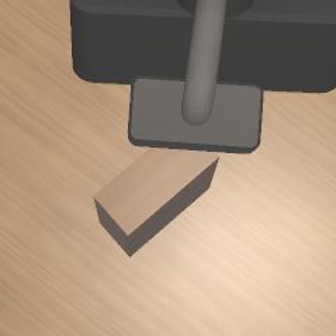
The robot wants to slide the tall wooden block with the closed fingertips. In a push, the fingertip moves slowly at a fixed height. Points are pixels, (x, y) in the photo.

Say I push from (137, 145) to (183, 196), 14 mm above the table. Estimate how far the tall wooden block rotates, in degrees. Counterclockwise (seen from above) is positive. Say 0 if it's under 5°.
-43
